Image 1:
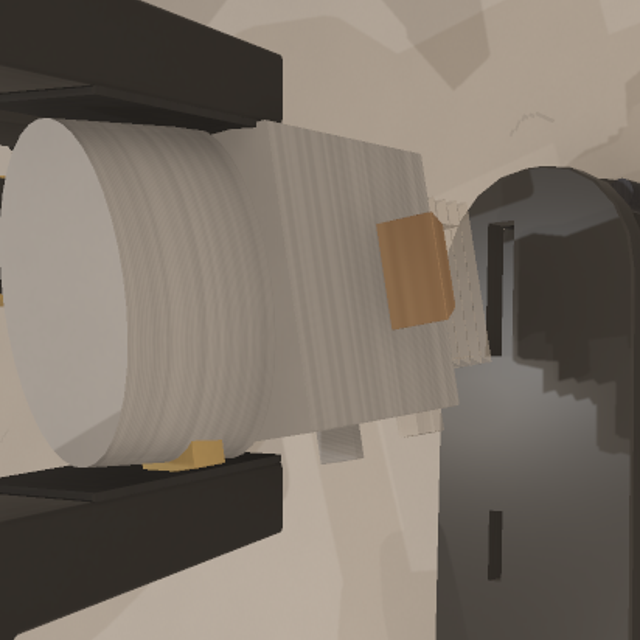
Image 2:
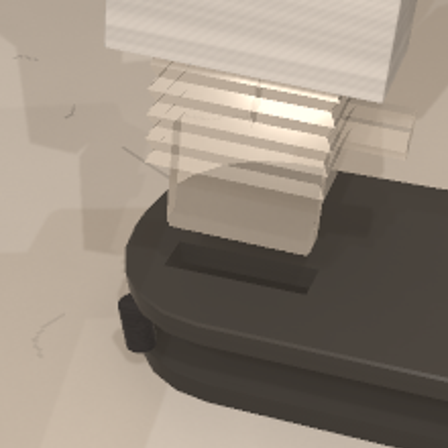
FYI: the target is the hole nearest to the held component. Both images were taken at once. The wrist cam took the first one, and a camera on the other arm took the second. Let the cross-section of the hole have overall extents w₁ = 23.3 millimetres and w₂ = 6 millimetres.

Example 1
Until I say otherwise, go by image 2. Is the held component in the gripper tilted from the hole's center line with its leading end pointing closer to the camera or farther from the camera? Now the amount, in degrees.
11 degrees closer
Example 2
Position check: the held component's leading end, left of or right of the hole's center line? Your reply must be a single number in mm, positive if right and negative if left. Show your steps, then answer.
Leading end at (241, 234), hole at (241, 267)
Gap along the axis ≈ 7.5 mm
Pushed straight in, it lands at (245, 274)
Its miss has a component of 3.3 px right
Scale that way ≈ 6.59 px/mm
Offset = 3.3 / 6.59 = 0.5 mm
Answer: 0.5
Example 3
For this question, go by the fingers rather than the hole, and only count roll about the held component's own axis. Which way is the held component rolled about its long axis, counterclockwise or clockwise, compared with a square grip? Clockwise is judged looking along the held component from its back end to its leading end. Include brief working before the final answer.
Across its leading end, its midline runs from (173, 220) to (309, 249)
Square in the fingers, that would run from (178, 215) to (305, 254)
So it's rolled about 10° counterclockwise
Answer: Counterclockwise
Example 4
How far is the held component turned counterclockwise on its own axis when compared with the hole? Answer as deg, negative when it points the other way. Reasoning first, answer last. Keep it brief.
Across its leading end, its midline runs from (173, 220) to (309, 249)
Matched to the hole, that would run from (177, 216) to (306, 253)
So it's rolled about 8° counterclockwise
Answer: 8
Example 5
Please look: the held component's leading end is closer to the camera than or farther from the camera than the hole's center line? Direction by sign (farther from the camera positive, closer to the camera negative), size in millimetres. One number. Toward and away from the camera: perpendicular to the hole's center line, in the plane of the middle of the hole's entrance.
-1.7
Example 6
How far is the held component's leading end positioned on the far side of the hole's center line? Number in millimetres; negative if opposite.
-1.7
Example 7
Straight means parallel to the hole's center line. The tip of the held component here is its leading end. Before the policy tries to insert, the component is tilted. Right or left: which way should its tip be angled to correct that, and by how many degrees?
Right, 11 degrees
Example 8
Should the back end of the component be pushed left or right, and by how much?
Left, 11°
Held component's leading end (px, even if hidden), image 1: (463, 292)
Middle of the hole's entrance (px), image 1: (499, 288)
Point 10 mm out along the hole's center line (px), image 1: (459, 283)
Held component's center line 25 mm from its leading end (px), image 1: (380, 292)
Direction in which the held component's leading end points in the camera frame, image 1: [0.36, 0.00, 0.93]
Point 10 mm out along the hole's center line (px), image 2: (235, 213)
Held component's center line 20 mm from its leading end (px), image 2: (256, 101)
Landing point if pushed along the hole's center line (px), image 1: (493, 296)
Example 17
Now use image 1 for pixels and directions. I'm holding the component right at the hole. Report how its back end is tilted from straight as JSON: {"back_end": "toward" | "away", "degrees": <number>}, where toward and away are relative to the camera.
{"back_end": "toward", "degrees": 15}
